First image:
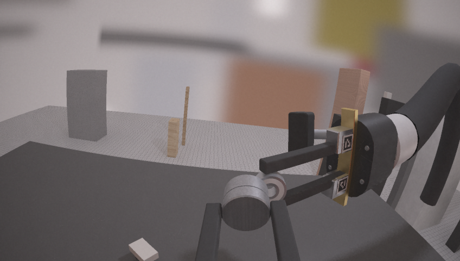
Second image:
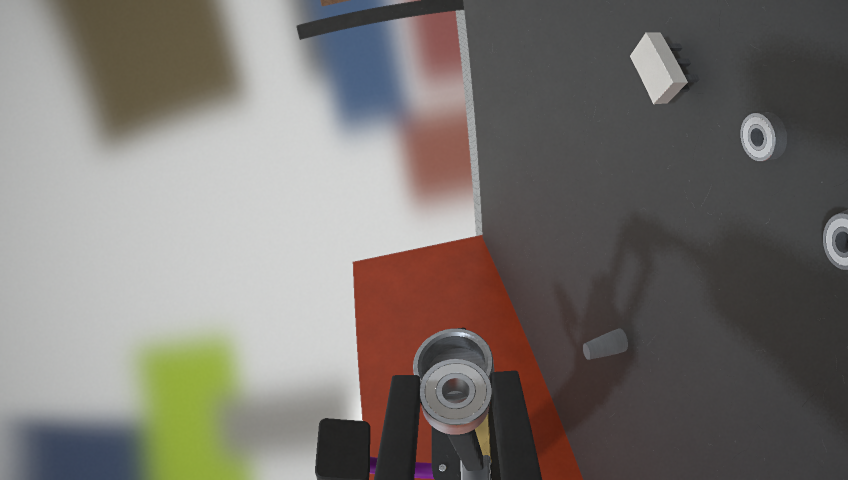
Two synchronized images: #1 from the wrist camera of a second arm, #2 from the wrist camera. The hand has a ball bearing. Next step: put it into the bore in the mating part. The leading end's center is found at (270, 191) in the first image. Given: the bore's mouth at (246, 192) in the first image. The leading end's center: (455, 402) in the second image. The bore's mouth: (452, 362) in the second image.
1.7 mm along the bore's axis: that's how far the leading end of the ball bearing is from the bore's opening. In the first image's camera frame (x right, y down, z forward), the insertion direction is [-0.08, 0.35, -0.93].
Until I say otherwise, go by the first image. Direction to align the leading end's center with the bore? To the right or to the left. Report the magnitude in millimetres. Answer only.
left, 17.2 mm
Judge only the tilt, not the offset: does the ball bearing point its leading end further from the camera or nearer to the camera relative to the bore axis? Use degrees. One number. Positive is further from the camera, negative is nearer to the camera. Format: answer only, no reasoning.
-7
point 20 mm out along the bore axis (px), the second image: (444, 338)
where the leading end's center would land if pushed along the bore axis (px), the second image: (456, 404)
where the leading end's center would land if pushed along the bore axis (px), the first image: (270, 192)
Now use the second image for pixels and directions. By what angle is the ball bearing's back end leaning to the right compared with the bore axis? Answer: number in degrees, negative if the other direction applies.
7
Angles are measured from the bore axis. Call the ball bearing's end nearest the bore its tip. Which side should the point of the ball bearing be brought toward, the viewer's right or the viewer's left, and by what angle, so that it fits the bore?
The viewer's right, 7°
